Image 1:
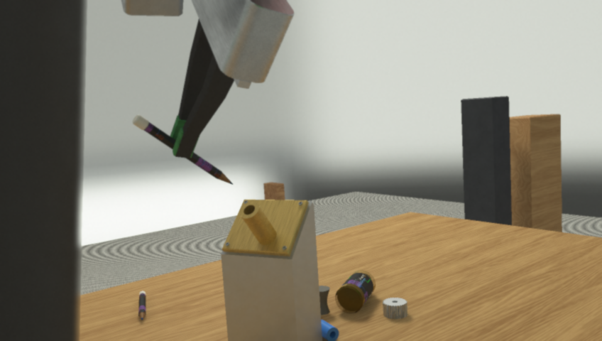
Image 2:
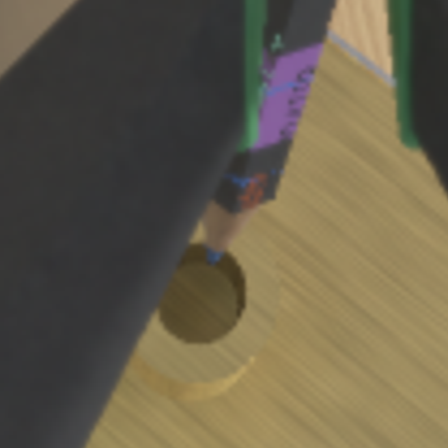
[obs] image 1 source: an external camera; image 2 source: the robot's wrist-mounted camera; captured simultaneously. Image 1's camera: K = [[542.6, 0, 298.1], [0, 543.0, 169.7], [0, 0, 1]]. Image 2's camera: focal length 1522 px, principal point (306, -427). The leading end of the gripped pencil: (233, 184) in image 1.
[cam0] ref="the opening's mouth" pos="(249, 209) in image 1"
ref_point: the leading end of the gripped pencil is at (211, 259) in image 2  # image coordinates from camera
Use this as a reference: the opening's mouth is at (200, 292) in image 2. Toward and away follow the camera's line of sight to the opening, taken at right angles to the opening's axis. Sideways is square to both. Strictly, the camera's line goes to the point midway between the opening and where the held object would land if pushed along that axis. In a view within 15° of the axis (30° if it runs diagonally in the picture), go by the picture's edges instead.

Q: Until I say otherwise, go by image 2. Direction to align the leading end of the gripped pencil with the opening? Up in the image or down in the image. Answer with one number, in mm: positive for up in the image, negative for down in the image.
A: 1
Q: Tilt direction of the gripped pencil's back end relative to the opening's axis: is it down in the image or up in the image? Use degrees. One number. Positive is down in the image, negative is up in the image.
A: -21
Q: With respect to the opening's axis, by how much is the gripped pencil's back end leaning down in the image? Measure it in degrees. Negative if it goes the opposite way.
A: -21
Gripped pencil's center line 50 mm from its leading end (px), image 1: (190, 155)
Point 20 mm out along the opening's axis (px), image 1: (240, 196)
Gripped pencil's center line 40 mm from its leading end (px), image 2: (275, 33)
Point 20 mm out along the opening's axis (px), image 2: (206, 273)
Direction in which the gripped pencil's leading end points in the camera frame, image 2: [-0.18, 0.78, 0.60]
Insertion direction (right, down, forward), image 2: [-0.09, 0.51, 0.85]
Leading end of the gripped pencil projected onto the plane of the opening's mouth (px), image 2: (200, 298)
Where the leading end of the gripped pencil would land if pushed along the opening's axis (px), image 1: (249, 209)
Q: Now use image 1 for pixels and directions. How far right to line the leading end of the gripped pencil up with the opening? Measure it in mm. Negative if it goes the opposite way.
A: -1
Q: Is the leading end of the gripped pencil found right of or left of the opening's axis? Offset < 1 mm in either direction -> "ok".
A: ok
